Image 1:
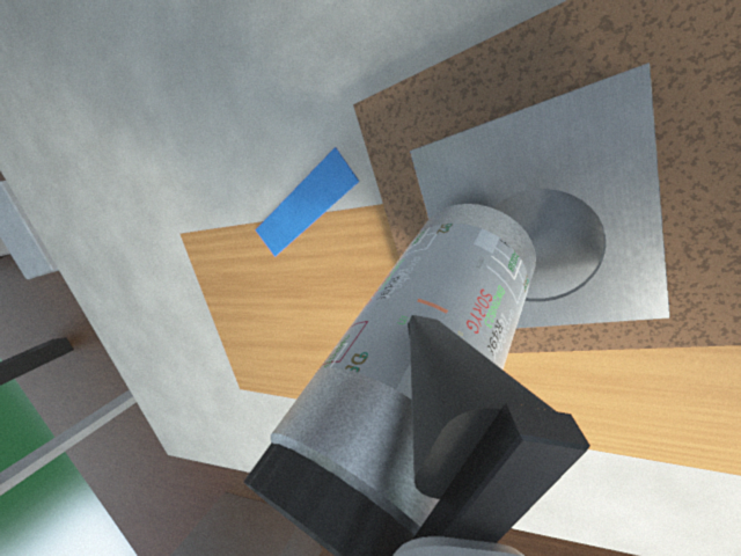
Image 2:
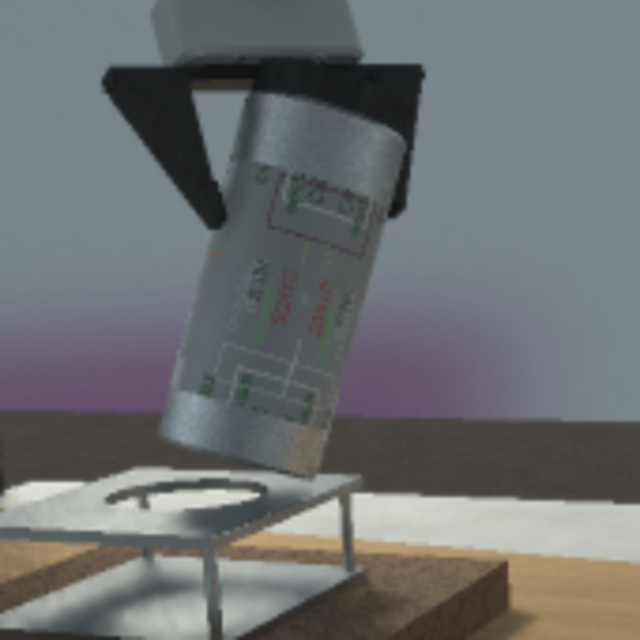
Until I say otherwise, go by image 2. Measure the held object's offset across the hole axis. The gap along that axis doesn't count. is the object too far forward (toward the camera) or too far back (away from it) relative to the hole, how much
too far forward, 22.1 mm
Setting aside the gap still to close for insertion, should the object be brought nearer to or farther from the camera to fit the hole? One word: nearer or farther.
farther
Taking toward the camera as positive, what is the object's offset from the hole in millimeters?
22.1 mm
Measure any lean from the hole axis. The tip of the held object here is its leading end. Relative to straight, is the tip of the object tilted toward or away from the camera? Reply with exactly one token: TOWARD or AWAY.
TOWARD
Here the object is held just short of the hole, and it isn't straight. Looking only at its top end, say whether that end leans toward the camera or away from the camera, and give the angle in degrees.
Away from the camera, 7.2°
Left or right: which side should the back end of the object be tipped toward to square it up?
Left
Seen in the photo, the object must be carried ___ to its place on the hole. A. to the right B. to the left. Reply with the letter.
B
